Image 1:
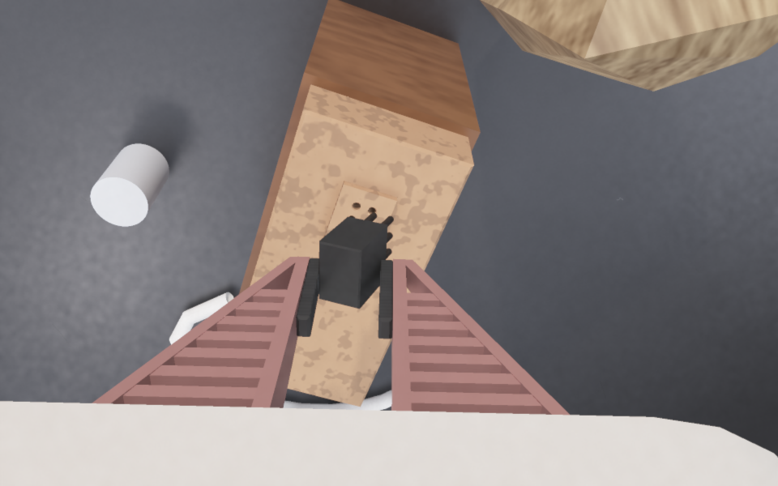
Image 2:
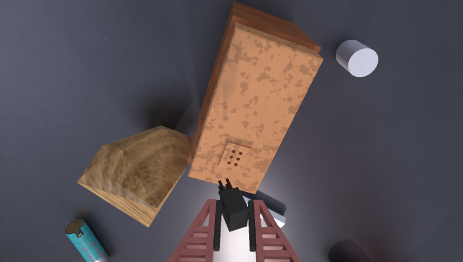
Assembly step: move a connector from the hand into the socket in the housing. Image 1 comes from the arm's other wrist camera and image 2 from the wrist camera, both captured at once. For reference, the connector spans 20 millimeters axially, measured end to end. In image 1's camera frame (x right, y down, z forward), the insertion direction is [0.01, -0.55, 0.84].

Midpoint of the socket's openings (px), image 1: (359, 222)
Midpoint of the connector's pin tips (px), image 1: (381, 233)
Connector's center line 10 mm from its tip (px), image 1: (361, 253)
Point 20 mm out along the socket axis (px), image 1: (354, 275)
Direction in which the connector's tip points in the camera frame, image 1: [0.37, -0.39, 0.84]
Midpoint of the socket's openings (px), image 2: (234, 158)
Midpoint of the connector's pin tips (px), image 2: (223, 185)
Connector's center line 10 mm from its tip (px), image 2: (230, 202)
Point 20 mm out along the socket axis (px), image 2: (234, 186)
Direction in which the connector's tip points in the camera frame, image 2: [-0.35, -0.58, 0.74]
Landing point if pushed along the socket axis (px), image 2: (224, 167)
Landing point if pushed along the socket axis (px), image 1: (382, 200)
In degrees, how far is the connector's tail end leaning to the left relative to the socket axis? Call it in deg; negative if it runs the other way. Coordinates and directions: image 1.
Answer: 22
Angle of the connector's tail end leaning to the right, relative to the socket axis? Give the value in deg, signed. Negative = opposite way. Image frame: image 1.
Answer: -22
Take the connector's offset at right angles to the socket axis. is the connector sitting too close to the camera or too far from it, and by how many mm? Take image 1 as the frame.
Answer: too close to the camera, 5.8 mm
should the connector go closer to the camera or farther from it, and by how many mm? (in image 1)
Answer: farther from the camera, 5.8 mm
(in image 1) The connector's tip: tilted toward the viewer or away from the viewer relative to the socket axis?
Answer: Away
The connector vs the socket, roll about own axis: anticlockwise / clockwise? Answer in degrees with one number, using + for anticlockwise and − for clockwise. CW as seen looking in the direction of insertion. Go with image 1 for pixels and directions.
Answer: 18
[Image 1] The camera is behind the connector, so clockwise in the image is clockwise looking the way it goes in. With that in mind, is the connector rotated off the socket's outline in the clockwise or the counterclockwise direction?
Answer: It's rotated off in the counterclockwise direction.
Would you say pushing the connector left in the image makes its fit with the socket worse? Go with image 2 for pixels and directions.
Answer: Yes
